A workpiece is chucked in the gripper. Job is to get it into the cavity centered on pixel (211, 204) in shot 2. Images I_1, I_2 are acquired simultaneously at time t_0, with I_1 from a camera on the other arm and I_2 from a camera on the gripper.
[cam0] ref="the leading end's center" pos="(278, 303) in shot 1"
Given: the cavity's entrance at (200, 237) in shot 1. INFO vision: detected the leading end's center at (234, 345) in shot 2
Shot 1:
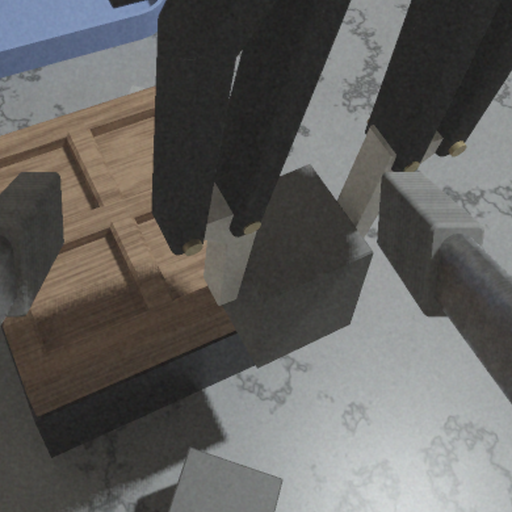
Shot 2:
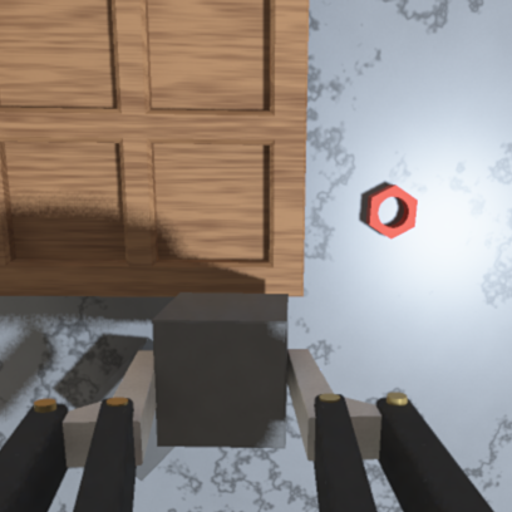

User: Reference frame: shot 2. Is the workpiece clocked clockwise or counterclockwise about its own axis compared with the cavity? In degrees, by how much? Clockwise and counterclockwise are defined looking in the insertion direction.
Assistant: 0.0 degrees
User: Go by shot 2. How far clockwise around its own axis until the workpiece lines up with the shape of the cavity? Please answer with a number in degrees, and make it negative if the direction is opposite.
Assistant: 0.0
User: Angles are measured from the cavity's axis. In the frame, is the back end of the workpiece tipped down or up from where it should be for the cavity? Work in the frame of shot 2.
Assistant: up
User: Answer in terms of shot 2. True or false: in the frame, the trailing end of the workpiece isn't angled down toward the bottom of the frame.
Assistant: True
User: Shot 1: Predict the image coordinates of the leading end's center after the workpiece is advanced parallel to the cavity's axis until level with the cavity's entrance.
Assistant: (272, 325)
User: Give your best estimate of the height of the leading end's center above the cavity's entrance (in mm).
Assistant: 17.2
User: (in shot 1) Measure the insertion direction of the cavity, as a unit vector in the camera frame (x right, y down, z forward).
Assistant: [-0.04, 0.57, 0.82]
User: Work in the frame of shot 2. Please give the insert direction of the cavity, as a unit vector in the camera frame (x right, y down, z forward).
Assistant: [-0.05, -0.30, 0.95]
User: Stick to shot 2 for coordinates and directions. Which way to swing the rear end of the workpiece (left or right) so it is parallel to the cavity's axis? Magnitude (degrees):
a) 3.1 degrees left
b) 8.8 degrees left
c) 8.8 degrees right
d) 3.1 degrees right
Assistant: d
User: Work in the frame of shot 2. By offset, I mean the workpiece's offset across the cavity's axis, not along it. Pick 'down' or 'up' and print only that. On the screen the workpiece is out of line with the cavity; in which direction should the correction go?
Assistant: up
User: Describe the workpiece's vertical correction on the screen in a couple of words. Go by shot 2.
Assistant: Move it up
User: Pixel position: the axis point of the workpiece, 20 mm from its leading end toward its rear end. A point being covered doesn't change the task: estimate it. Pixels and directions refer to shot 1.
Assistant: (282, 274)
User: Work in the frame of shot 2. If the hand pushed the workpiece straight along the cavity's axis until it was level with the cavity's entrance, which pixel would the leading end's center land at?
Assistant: (236, 332)
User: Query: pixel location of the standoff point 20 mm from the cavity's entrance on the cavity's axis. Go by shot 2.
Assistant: (208, 209)
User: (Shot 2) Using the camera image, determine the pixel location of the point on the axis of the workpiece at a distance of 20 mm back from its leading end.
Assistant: (229, 360)
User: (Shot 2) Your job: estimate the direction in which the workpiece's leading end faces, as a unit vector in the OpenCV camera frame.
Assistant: [0.01, -0.26, 0.96]
